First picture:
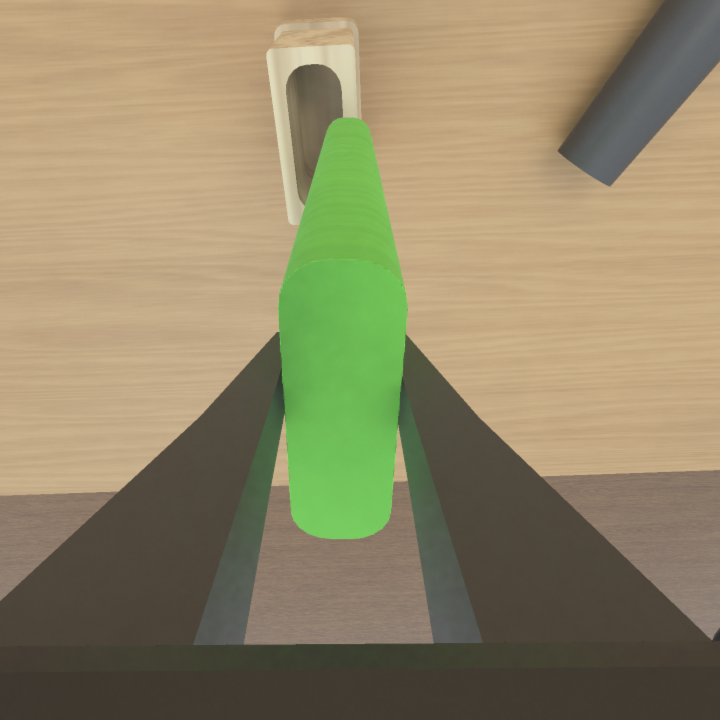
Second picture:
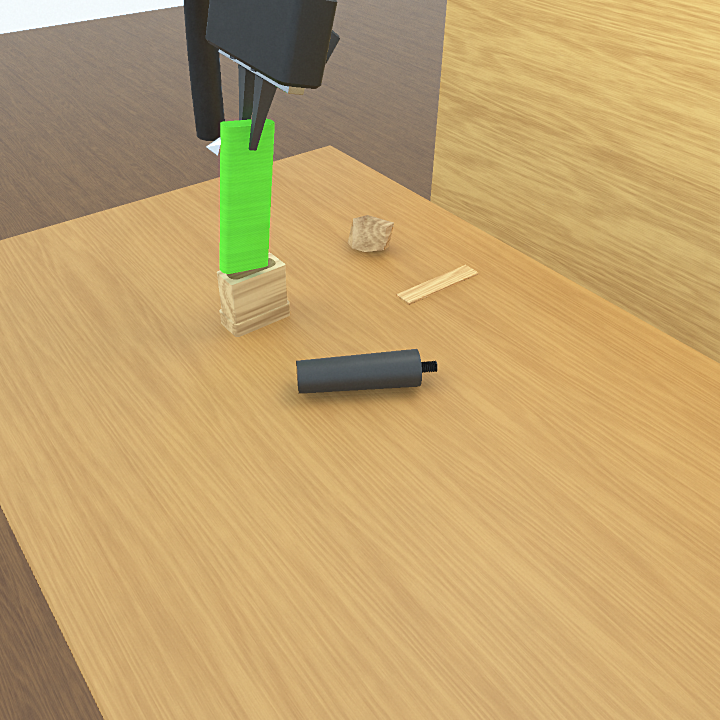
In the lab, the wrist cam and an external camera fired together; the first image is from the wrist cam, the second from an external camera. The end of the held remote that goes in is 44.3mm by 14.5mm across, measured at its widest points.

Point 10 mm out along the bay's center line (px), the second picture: [250, 258]
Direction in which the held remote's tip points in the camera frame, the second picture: [-0.11, 0.82, 0.56]
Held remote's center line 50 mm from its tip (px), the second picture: [245, 213]

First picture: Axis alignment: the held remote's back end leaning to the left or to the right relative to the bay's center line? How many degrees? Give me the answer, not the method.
Left, 1 deg
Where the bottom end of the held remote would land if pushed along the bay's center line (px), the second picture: [245, 277]
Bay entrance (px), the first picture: [318, 144]
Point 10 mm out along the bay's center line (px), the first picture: [317, 153]
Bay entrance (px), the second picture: [251, 268]
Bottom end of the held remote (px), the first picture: [347, 189]
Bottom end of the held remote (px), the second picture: [244, 266]

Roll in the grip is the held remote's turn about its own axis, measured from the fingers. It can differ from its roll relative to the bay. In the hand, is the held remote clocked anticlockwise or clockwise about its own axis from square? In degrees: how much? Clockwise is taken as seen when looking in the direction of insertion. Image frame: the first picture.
0 deg

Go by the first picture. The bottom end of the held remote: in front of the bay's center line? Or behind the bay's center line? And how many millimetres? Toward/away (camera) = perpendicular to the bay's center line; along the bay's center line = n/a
Behind, 10.8 mm

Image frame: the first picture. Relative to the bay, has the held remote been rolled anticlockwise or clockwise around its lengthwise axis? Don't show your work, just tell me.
Clockwise

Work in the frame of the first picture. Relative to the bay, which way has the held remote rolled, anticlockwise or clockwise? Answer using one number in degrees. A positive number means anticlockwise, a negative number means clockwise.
-4
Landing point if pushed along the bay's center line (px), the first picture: [347, 178]
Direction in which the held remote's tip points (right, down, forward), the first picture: [0.00, -0.53, 0.85]
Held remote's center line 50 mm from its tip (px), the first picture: [346, 236]

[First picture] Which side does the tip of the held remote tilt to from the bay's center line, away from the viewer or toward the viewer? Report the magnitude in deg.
Away, 7 deg

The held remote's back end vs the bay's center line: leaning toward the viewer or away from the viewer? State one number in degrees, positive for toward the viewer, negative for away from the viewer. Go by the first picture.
7
